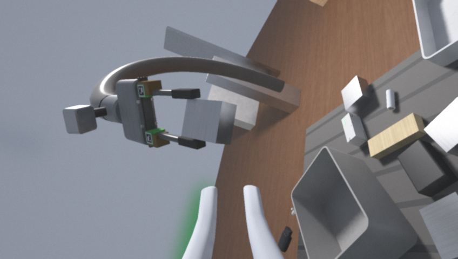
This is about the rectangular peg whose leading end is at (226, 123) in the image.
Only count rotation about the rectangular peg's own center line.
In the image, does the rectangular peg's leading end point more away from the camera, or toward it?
Toward
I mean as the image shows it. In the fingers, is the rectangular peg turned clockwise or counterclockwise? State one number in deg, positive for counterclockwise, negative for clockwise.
-20
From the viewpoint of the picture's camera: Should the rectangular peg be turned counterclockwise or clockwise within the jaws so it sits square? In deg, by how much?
20° counterclockwise
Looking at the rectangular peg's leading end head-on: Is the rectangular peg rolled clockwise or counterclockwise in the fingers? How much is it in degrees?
20° clockwise
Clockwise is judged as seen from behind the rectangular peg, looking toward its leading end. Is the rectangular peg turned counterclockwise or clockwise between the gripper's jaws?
Counterclockwise
